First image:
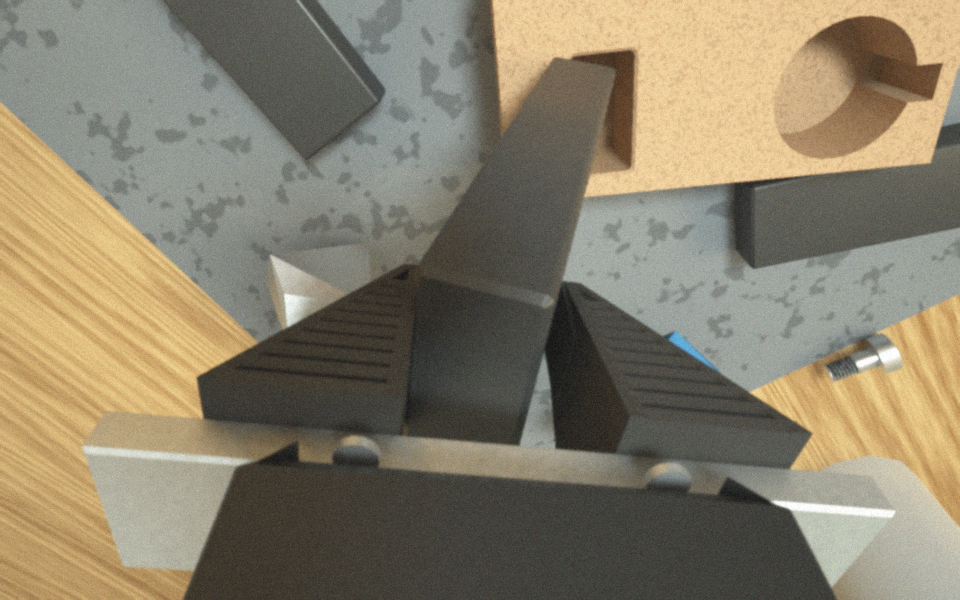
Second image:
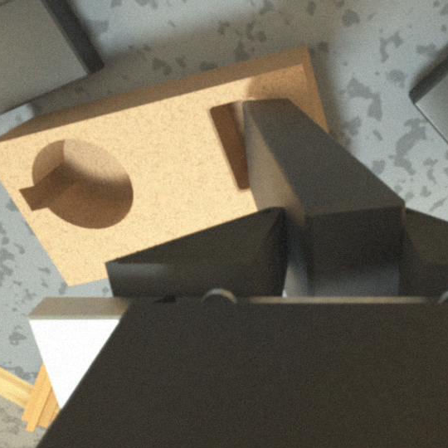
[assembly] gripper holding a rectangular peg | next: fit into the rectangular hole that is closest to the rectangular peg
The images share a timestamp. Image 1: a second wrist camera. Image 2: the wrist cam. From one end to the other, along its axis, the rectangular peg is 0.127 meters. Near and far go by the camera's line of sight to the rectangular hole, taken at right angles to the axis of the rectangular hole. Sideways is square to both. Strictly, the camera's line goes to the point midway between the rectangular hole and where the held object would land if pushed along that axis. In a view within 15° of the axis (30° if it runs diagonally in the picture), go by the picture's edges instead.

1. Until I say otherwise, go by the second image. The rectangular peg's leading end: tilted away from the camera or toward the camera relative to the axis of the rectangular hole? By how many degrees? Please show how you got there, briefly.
Leading end at (269, 145)
50 mm back along its center line: (290, 180)
If it were straight, that would be at (254, 196)
The difference has a component of 25.2 px toward the camera
At about 2.72 px/mm, that's 25.2 / 2.72 = 9.3 mm
Its rear end leans asin(9.3 / 50) = 11° that way, so its leading end points away from the camera
Final answer: 11° away
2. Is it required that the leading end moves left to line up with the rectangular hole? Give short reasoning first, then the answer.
Leading end at (269, 145), rectangular hole at (246, 146)
Gap along the axis ≈ 5.0 mm
Pushed straight in, it lands at (270, 141)
Its miss has a component of 21.1 px right
Scale that way ≈ 2.38 px/mm
Offset = 21.1 / 2.38 = 8.9 mm
Final answer: Yes
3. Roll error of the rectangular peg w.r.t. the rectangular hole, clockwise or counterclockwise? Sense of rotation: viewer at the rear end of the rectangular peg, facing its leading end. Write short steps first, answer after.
Across its leading end, its midline runs from (248, 147) to (289, 144)
Matched to the rectangular hole, that would run from (249, 151) to (288, 139)
So it's rolled about 14° clockwise
Final answer: Clockwise
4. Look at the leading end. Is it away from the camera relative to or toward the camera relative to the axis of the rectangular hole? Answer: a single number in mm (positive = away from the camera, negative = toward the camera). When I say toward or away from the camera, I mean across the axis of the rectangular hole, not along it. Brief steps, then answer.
The second image: leading end at (269, 145), rectangular hole at (246, 146)
The first image: leading end at (571, 123), rectangular hole at (602, 116)
Let g be the gap along the axis, d the offset away from the second image's camera, and s the offset to the right in the second image
s ≈ 8.9 mm
In the second image it looks -4.4 mm out along the axis: 0.37 g + 0.93 d - 0.05 s = -4.4
In the first image it looks -4.6 mm out along the axis: 0.31 g - 0.3 d - 0.9 s = -4.6
Solving: g = 5.0 mm, d = -6.2 mm
Final answer: -6.2
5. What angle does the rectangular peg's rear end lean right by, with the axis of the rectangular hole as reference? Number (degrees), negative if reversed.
11
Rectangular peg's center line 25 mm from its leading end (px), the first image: (560, 150)
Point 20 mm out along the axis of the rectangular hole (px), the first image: (614, 133)
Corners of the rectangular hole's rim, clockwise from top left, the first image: (569, 57), (635, 49), (632, 171), (572, 177)
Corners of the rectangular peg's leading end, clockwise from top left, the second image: (244, 102), (287, 100), (291, 184), (252, 188)
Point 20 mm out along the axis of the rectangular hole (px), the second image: (239, 163)
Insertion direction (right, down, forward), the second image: [-0.01, -0.52, 0.85]
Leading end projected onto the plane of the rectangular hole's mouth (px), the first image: (569, 119)
